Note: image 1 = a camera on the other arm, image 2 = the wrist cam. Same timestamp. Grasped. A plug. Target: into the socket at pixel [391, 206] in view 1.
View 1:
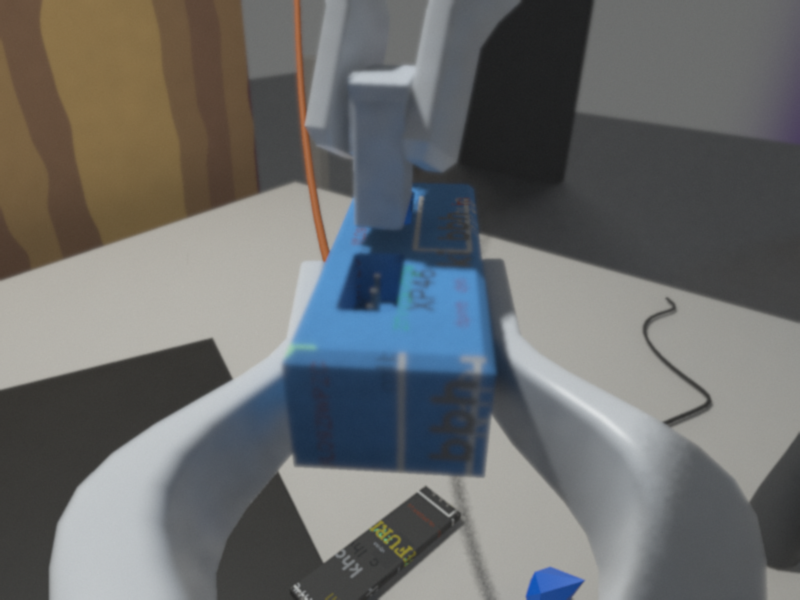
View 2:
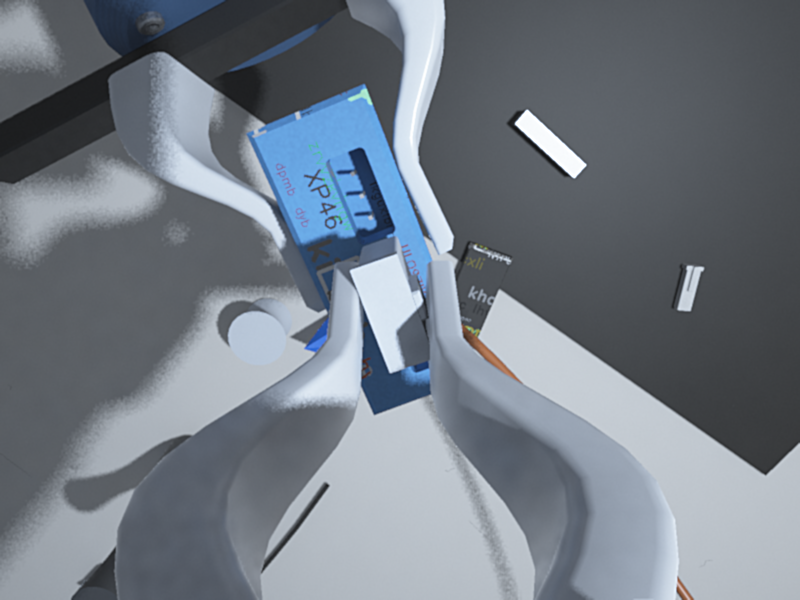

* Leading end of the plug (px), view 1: (385,209)
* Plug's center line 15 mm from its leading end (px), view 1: (386,105)
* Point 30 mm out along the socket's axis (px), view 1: (391,8)
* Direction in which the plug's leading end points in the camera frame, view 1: [-0.02, 0.87, 0.49]
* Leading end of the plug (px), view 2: (393,281)
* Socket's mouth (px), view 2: (416,331)
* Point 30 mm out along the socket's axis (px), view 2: (427,403)
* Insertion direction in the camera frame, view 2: [-0.03, -0.29, 0.96]
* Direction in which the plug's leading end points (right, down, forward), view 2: [-0.01, -0.30, 0.96]
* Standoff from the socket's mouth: 3.8 mm
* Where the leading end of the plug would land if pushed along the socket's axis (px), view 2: (393,276)
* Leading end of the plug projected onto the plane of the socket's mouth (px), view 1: (385,232)
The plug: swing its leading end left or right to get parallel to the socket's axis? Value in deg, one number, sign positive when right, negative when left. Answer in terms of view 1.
1.2
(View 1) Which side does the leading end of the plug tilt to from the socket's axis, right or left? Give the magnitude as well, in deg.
Left, 1.2 degrees
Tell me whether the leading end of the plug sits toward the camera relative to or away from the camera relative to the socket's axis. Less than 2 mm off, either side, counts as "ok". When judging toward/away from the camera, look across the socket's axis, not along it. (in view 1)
Toward
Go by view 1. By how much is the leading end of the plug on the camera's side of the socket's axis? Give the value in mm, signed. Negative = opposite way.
11.7
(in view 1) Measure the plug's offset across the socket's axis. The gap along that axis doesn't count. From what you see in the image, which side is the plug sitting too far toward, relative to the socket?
The left
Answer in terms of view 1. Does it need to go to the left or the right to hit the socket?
right
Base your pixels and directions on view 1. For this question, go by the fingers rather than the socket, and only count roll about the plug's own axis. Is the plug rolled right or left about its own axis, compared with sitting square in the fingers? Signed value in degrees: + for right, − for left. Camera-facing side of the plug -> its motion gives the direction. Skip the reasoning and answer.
18.9
